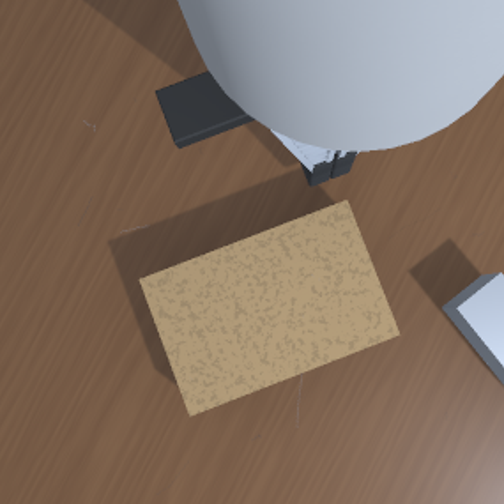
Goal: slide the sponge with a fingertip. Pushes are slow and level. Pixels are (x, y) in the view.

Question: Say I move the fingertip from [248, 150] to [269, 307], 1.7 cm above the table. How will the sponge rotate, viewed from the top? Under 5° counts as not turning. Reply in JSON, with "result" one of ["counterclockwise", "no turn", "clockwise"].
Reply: {"result": "no turn"}
